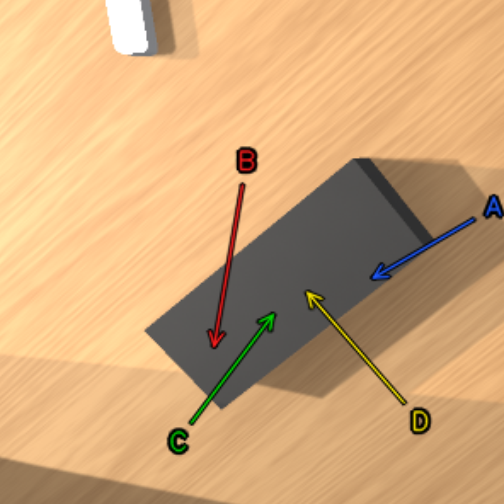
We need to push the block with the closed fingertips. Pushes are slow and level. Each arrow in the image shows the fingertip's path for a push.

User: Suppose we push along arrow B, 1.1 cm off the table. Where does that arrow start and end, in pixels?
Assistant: From (242, 185) to (214, 345)

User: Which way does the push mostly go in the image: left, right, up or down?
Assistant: down

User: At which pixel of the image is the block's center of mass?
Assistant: (296, 282)

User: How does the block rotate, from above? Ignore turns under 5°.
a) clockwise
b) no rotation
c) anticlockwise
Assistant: c
